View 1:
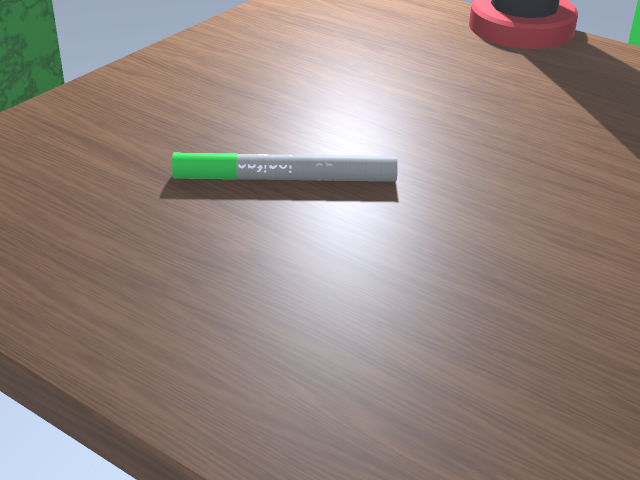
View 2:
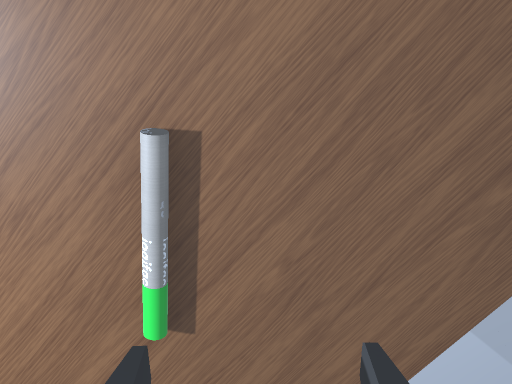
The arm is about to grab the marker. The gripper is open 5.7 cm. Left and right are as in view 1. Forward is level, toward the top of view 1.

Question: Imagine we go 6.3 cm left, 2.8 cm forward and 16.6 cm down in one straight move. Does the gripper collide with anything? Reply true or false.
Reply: true
